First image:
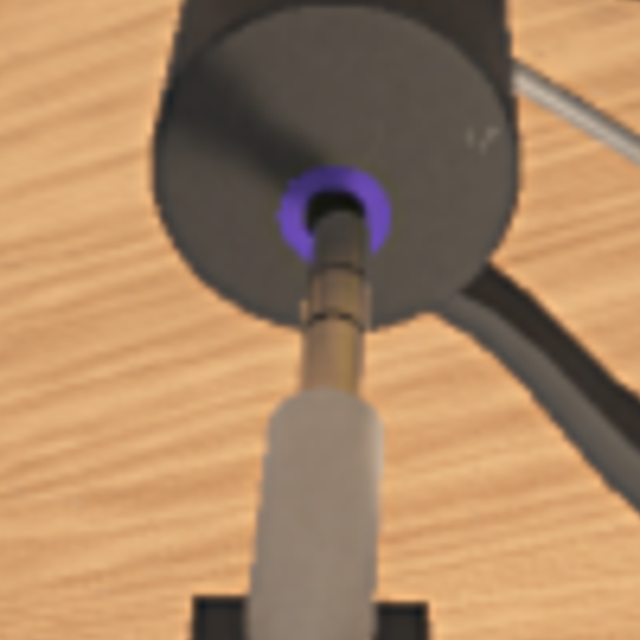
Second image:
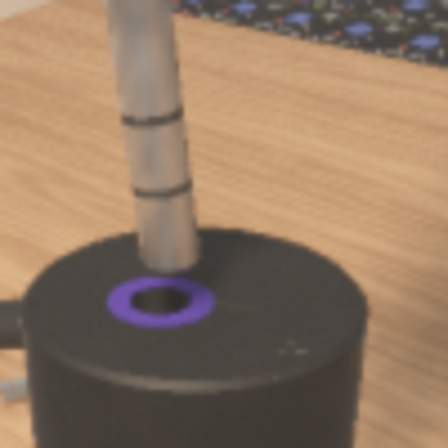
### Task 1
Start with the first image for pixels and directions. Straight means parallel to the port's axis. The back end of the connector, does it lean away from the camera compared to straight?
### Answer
Yes

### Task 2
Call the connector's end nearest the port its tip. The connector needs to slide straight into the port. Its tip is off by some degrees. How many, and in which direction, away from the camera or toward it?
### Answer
6 degrees, toward the camera.

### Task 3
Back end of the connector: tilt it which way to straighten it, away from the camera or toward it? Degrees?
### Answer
Toward the camera, 6°

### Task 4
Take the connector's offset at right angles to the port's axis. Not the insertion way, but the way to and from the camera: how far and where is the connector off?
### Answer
1 mm too close to the camera
